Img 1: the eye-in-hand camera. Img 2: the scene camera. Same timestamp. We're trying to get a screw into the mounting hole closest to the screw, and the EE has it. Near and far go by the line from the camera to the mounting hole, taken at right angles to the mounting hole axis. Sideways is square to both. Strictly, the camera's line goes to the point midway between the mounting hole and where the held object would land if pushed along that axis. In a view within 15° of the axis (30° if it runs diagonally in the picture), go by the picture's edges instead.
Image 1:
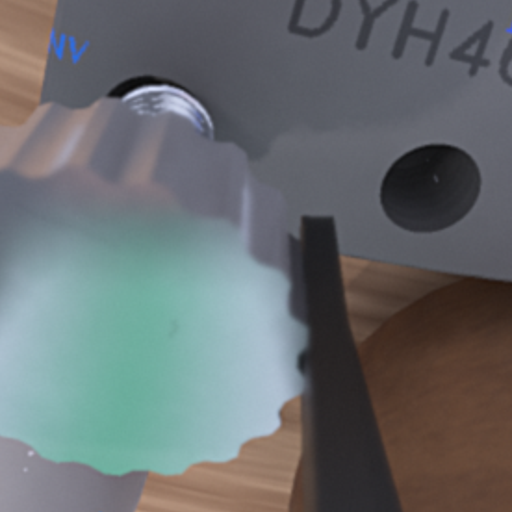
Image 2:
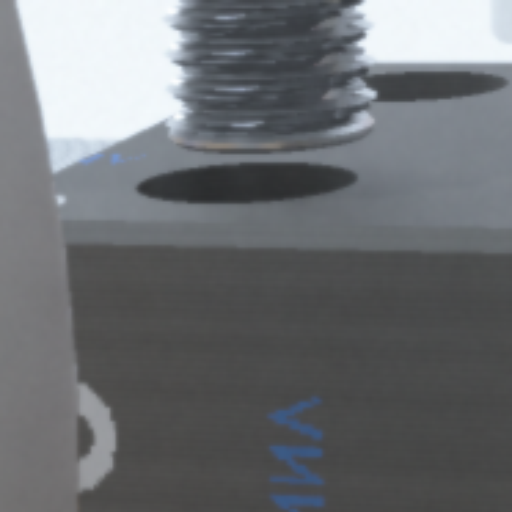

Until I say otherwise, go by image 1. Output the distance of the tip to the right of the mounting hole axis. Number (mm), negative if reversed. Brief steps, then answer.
Tip at (161, 132), mounting hole at (151, 126)
Gap along the axis ≈ 3.2 mm
Pushed straight in, it lands at (164, 123)
Its miss has a component of 11.2 px to the right
Scale that way ≈ 6.58 px/mm
Offset = 11.2 / 6.58 = 1.7 mm
Final answer: 1.7

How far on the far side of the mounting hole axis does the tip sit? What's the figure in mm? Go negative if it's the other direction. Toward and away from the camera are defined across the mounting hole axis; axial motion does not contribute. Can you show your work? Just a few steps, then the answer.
Image 1: tip at (161, 132), mounting hole at (151, 126)
Image 2: tip at (272, 137), mounting hole at (246, 182)
Let g be the gap along the axis, d the offset away from image 1's camera, and s the offset to the right in image 1
s ≈ 1.7 mm
In image 1 it looks 0.3 mm out along the axis: 0.44 g + 0.9 d - 0.02 s = 0.3
In image 2 it looks 3.2 mm out along the axis: 0.98 g - 0.16 d - 0.07 s = 3.2
Solving: g = 3.2 mm, d = -1.2 mm
Final answer: -1.2

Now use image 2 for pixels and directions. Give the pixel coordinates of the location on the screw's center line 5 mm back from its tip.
(269, 69)

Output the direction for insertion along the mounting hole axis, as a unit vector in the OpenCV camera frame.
[0.06, 0.92, 0.38]

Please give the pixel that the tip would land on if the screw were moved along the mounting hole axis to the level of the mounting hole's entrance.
(273, 180)

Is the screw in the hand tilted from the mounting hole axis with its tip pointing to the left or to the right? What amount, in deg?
0°
